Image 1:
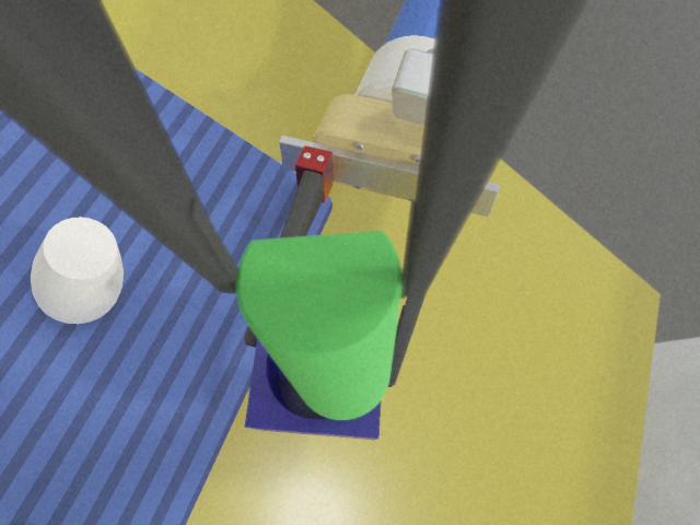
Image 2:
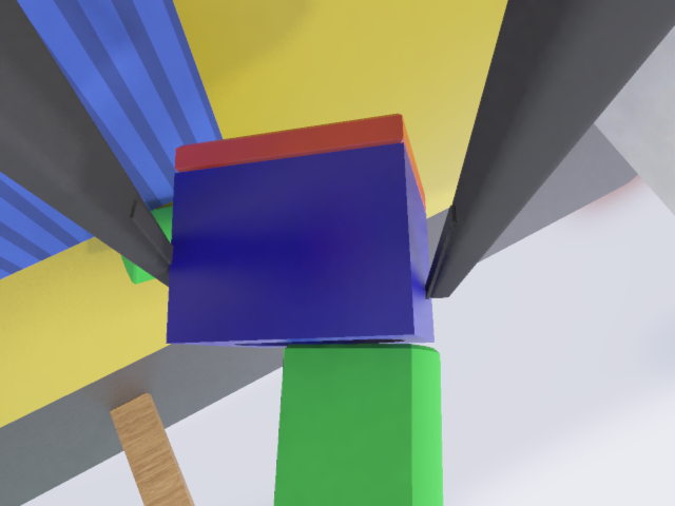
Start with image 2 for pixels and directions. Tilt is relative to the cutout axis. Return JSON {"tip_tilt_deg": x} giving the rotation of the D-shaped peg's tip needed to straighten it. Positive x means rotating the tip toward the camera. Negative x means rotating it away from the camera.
{"tip_tilt_deg": 4}

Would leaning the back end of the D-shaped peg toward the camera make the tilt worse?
Yes

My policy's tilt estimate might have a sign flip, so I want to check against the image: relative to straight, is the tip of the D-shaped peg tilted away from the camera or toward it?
The tip is tilted away from the camera.

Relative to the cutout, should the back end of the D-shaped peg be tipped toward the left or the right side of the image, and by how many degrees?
Toward the right side, 4 degrees

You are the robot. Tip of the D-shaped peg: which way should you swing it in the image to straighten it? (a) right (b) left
b

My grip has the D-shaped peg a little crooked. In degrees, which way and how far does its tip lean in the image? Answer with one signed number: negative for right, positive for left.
-4°

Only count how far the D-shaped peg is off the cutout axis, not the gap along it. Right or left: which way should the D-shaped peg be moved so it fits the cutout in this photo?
left

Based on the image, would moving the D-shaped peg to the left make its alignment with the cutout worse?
No

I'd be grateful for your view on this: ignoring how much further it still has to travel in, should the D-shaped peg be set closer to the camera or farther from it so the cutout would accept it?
farther

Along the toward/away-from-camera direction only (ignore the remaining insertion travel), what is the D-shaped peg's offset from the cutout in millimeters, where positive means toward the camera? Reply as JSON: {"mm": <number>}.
{"mm": 0.7}
